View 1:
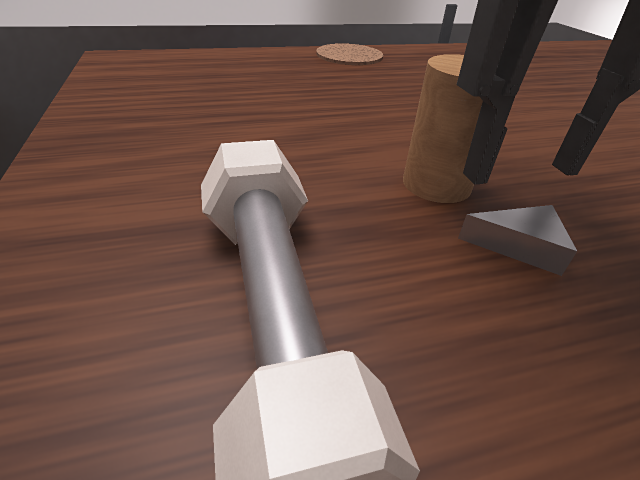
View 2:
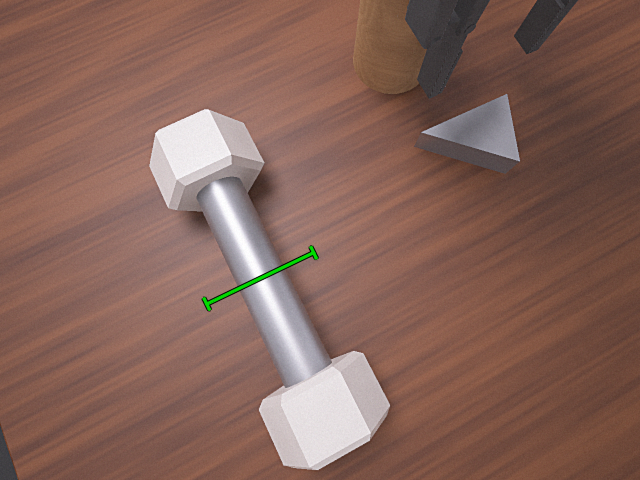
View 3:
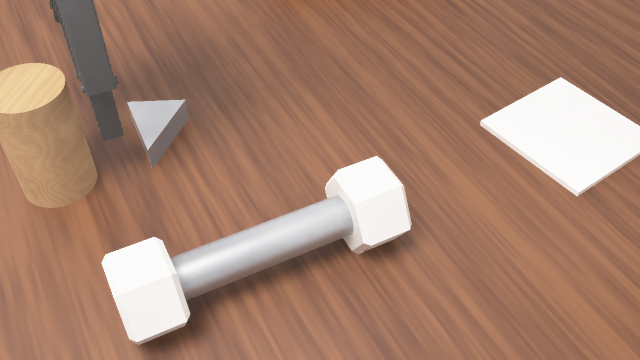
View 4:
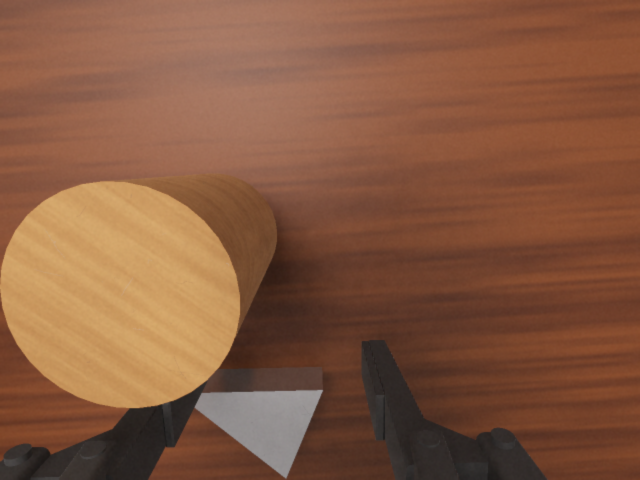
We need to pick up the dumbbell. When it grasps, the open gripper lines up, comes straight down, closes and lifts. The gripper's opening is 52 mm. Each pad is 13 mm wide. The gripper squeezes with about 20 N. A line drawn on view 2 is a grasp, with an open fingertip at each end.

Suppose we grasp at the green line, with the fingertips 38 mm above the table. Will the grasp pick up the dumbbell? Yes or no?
No
